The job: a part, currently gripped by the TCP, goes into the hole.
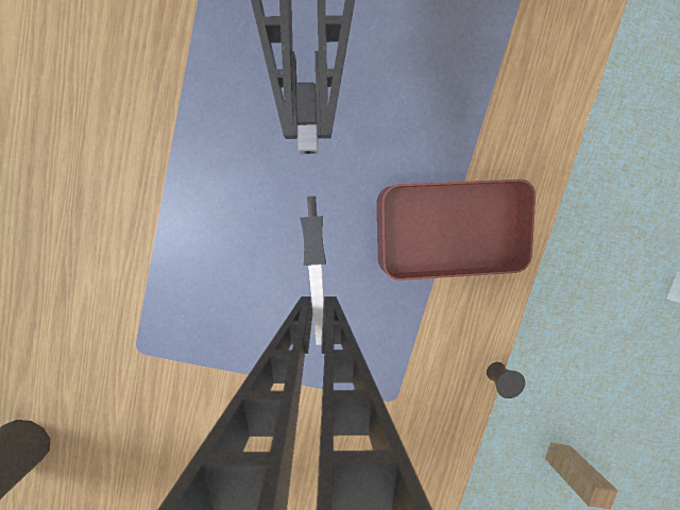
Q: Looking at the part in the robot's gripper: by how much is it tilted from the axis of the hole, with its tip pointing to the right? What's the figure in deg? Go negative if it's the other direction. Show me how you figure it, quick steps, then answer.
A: Tip at (310, 196)
50 mm back along its center line: (318, 308)
If it were straight, that would be at (313, 307)
The difference has a component of 4.6 px to the right
At about 2.22 px/mm, that's 4.6 / 2.22 = 2.1 mm
Its tail end leans asin(2.1 / 50) = 2° that way, so its tip points to the left
Answer: -2
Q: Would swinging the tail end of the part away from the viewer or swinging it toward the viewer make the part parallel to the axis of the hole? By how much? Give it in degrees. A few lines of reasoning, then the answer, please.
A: If it were straight, the part would be seen about 85° from end-on
It's seen about 83° from end-on
Its tail end leans 85 - 83 = 2° toward the viewer, so its tip points away from the viewer
Answer: Away, 2°
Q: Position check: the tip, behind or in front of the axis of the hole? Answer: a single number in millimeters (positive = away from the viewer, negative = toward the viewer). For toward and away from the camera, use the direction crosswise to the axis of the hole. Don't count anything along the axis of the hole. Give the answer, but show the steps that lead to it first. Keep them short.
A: Tip at (310, 196), hole at (308, 152)
Gap along the axis ≈ 18.3 mm
Pushed straight in, it lands at (309, 153)
Its miss has a component of 1.4 px away from the viewer
Scale that way ≈ 0.52 px/mm
Offset = 1.4 / 0.52 = 2.7 mm
Answer: 2.7
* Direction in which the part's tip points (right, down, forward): [-0.07, -1.00, -0.07]
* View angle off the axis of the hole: 78°
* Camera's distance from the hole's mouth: 13.8 cm
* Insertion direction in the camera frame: [-0.02, -0.99, -0.11]
